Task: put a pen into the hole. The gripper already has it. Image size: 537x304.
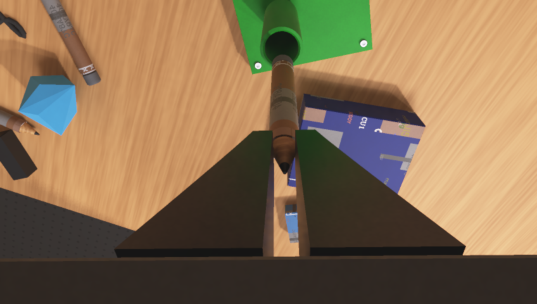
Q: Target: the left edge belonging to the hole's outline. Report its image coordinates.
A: [264, 49]
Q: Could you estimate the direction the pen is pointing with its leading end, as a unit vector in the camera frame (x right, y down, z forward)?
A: [0.03, -0.56, 0.83]
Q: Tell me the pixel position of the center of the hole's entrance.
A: [281, 48]
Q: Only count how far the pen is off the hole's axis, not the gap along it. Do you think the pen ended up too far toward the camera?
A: No
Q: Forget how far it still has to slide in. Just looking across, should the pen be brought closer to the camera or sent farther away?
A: closer
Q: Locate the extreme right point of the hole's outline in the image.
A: [298, 48]
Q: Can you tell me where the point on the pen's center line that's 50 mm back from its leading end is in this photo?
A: [283, 113]
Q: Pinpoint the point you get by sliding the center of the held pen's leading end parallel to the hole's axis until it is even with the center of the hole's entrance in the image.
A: [282, 62]
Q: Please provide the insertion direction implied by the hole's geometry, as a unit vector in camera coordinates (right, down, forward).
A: [0.03, -0.56, 0.83]
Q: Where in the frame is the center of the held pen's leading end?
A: [282, 64]
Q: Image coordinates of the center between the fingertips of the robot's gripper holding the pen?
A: [284, 149]
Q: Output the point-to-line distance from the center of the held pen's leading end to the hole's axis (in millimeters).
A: 6.8 mm
